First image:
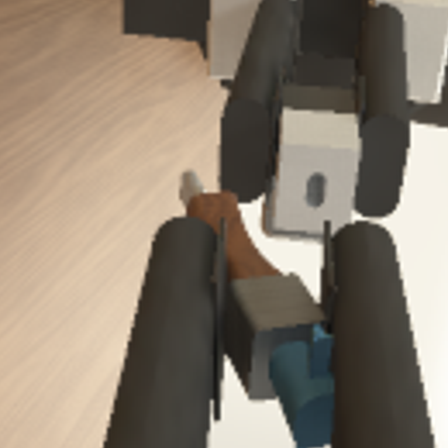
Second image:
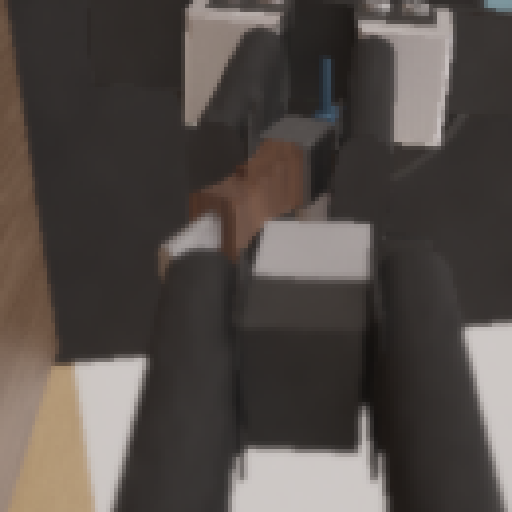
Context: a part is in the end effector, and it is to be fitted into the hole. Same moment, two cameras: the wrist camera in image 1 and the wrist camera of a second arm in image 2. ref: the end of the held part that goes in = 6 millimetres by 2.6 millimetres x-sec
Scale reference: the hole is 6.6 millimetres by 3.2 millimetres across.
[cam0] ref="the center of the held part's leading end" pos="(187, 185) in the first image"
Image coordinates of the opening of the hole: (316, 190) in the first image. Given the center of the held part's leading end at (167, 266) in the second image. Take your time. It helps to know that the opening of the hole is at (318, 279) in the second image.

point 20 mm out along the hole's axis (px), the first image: (319, 255)
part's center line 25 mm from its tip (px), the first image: (236, 270)
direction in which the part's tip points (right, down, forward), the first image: [-0.34, -0.56, 0.76]
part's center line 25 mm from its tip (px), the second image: (253, 196)
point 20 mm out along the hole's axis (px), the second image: (327, 210)
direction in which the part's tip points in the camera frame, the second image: [-0.43, 0.45, -0.78]
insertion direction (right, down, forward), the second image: [-0.08, 0.50, -0.86]
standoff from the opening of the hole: 7.4 mm
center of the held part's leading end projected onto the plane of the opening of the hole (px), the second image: (156, 294)
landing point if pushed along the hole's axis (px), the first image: (191, 164)

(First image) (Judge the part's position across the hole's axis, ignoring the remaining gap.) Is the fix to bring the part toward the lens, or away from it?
Away from the lens, 3.3 mm.

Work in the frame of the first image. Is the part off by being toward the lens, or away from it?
Toward the lens, 3.3 mm.

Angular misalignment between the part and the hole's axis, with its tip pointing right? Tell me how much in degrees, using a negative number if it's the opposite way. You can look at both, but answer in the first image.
-20.9
